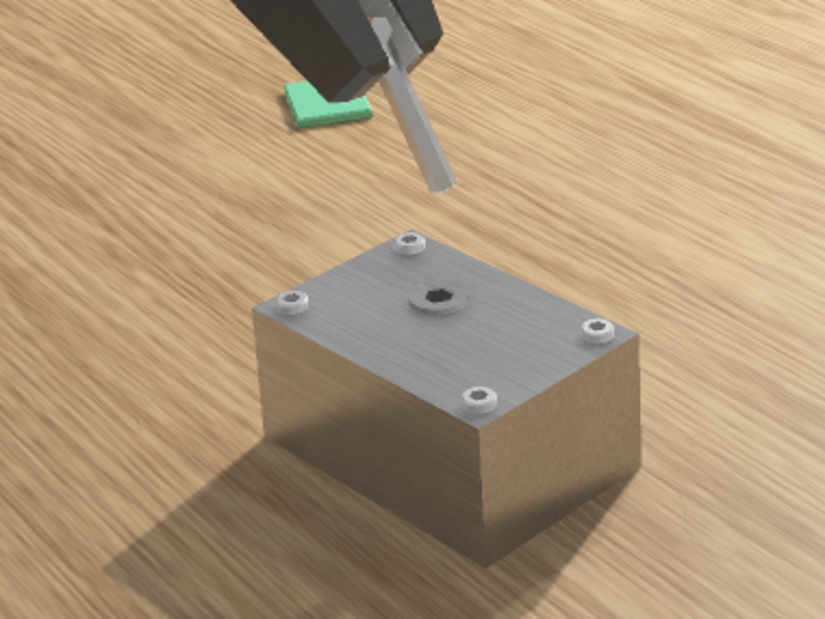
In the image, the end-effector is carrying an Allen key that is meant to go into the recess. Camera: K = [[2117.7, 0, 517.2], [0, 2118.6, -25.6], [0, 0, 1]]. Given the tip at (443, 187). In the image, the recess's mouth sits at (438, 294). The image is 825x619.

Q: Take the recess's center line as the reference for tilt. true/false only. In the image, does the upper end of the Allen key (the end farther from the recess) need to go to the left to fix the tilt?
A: false
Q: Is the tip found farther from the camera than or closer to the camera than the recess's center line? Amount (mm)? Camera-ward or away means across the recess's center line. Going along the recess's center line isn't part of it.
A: closer, 7.6 mm
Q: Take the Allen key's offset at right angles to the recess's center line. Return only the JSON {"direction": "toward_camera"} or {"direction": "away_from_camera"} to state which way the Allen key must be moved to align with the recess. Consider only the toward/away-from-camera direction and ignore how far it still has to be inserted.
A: {"direction": "away_from_camera"}
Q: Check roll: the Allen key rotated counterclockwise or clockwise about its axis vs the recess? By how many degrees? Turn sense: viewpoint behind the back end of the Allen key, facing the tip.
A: Can't tell exactly from this view: somewhere between 20 degrees clockwise and 15 degrees counterclockwise. I'd look again from closer, or from another side.
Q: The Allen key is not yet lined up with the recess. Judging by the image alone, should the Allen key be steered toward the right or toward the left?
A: Toward the left
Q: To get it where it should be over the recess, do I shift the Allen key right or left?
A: left
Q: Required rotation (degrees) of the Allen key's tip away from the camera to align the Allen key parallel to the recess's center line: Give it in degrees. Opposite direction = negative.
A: 7
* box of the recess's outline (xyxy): [424, 287, 452, 301]
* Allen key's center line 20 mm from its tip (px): (400, 92)
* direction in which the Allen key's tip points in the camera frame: [0.39, 0.88, 0.26]
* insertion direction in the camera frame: [0.04, 0.93, 0.37]
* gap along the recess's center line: 26.7 mm
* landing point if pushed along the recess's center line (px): (450, 313)
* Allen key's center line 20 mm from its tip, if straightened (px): (438, 88)
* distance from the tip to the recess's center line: 7.9 mm
